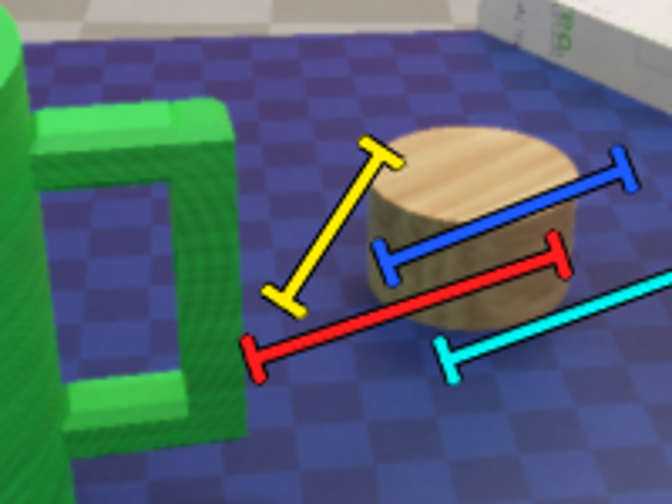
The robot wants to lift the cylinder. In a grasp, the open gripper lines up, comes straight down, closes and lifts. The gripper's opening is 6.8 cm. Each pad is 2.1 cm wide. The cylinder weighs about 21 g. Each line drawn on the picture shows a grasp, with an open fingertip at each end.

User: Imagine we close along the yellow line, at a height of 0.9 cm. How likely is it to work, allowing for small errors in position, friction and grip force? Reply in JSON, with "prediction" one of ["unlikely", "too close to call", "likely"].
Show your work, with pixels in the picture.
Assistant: Open fingertips: (284, 301) and (381, 152)
Way in: clear.
The fingers overlap it by 1.6 cm from their tips.
They only catch its edge, so the first finger pushes it aside.
Answer: {"prediction": "unlikely"}
